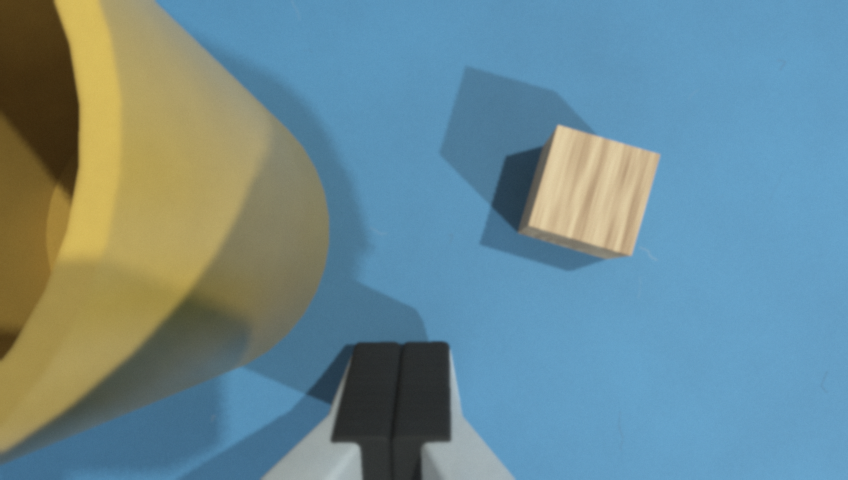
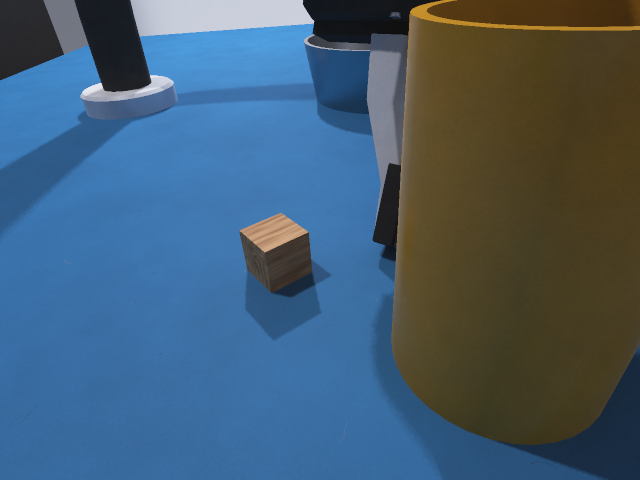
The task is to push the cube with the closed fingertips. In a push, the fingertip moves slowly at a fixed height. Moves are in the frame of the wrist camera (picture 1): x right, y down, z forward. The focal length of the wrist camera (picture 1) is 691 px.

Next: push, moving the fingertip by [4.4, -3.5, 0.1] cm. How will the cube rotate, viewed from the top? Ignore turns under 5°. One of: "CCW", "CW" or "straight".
CCW
